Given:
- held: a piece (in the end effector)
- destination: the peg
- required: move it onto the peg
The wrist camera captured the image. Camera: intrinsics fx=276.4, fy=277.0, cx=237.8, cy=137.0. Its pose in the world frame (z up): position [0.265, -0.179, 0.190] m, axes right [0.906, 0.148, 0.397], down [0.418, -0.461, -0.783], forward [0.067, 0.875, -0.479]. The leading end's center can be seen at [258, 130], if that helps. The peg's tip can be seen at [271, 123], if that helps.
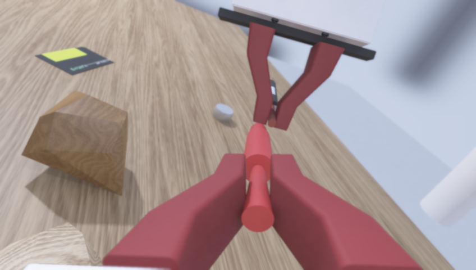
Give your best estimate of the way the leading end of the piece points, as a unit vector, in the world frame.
[-0.02, 0.99, -0.14]
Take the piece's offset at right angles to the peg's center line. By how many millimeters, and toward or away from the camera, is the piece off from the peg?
5 mm away from the camera.
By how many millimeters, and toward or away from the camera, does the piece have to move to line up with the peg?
5 mm toward the camera.
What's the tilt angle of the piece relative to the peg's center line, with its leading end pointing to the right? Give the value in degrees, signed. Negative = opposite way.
-1.7
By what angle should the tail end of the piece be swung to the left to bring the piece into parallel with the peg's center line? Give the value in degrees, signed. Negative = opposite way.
+1.7
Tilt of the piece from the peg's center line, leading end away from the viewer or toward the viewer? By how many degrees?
0.7 deg away
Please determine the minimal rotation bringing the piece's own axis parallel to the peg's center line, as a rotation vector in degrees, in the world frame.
[1, 0, -1]
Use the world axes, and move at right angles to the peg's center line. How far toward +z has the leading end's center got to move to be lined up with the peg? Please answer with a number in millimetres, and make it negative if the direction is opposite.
+9
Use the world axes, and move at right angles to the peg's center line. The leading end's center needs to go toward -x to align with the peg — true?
no
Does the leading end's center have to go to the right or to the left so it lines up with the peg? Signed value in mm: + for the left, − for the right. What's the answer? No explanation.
-9
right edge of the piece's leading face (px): [266, 131]
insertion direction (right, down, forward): [0.10, -0.36, 0.93]
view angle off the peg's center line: 18.6 deg
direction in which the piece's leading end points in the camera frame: [0.07, -0.35, 0.93]
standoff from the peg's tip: 0 mm
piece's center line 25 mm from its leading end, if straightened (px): [257, 145]
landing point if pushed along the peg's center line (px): [258, 130]
